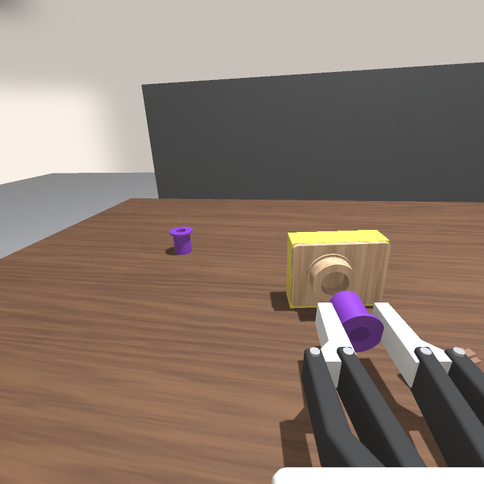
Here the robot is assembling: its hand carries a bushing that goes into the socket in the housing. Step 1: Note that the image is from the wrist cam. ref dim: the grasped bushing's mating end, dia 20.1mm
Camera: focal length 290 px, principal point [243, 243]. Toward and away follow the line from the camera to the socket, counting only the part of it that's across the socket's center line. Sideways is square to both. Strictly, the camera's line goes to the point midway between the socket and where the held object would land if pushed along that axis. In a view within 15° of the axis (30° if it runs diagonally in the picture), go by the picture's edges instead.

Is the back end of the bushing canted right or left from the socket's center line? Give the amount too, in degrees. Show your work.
Leading end at [344, 303]
20 mm back along its center line: [355, 325]
If it were straight, that would be at [355, 323]
The difference has a component of 1.1 px left
At about 1.77 px/mm, that's 1.1 / 1.77 = 0.6 mm
Its back end leans asin(0.6 / 20) = 2° that way, so its leading end points right
Answer: 2° left
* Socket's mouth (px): [335, 284]
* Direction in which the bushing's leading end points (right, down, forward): [-0.01, -0.45, 0.89]
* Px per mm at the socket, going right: 1.4
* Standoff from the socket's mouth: 26.0 mm
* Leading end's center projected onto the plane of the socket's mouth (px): [332, 282]
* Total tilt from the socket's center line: 4°
